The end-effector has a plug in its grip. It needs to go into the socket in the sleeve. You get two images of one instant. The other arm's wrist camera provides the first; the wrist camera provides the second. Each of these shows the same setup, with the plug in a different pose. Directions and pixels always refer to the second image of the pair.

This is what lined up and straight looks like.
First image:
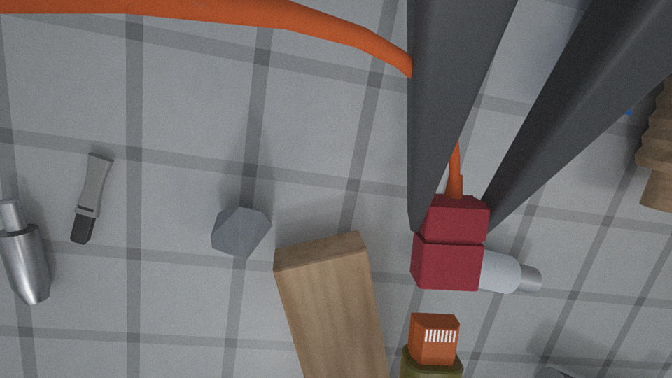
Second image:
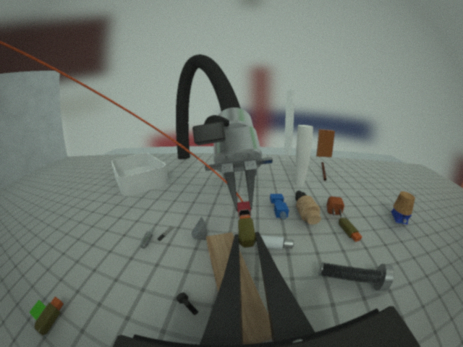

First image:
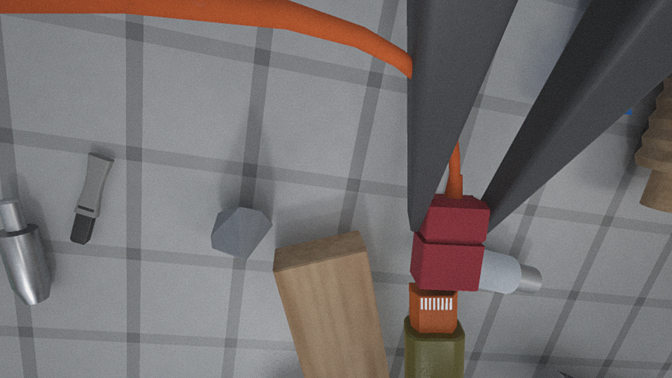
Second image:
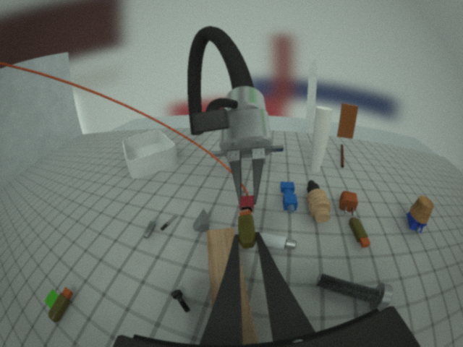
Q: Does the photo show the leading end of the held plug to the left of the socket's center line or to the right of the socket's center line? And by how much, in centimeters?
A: Left, 0.14 cm
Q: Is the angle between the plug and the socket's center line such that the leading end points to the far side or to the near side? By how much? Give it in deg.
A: Near side, 1°
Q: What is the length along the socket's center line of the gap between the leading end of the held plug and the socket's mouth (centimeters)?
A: 0.30 cm

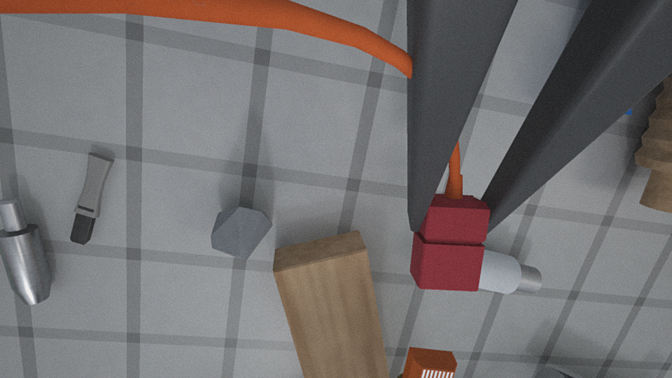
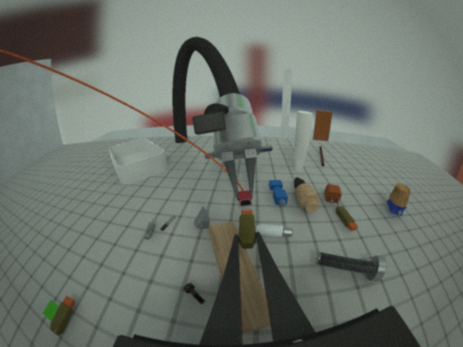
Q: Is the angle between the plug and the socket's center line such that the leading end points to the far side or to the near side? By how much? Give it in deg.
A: Near side, 5°
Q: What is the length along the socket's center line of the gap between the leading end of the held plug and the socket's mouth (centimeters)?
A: 2.27 cm

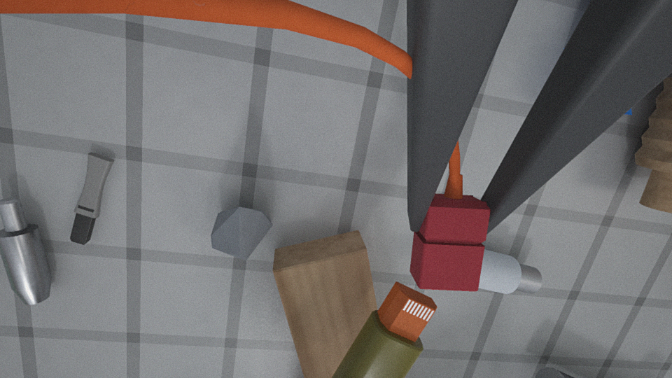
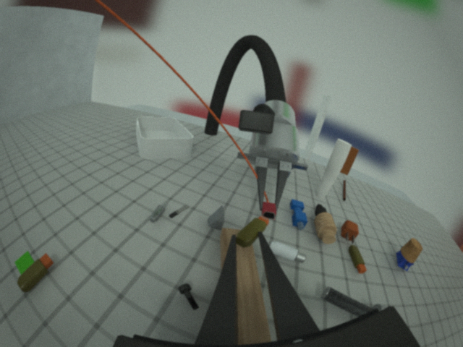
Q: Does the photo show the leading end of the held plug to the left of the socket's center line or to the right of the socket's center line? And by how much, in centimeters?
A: Left, 0.57 cm
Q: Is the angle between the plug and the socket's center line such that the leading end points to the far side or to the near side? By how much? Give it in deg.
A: Far side, 6°
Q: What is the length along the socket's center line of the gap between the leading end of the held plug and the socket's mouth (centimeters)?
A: 0.63 cm

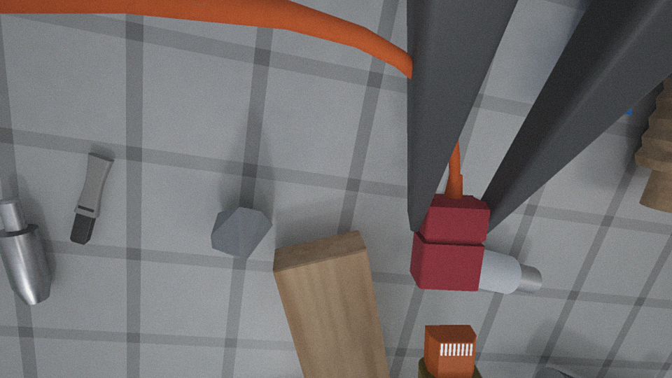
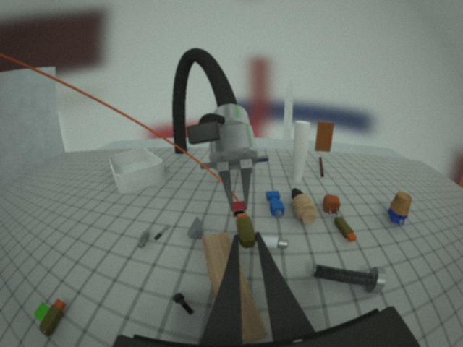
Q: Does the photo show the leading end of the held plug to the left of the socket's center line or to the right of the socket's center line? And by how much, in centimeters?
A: Right, 0.30 cm
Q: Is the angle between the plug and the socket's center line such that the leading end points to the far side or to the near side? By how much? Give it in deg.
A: Near side, 1°
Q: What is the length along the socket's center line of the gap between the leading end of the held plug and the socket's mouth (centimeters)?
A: 1.33 cm

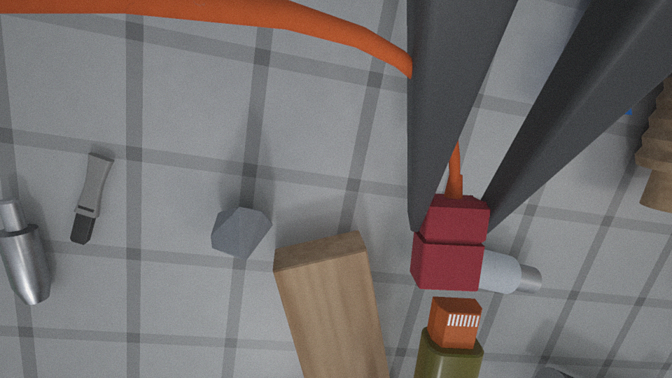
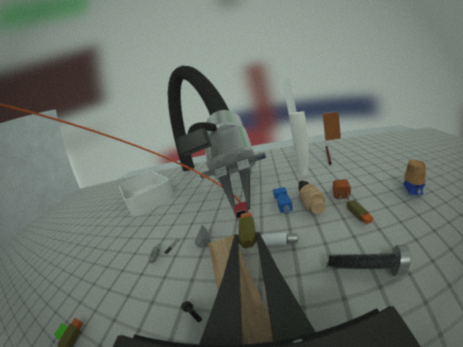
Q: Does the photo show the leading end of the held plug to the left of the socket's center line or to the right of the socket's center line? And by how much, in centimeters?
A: Right, 0.57 cm
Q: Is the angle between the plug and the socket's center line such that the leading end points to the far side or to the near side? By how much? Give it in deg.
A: Near side, 4°
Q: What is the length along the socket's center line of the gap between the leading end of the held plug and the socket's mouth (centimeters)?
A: 0.70 cm
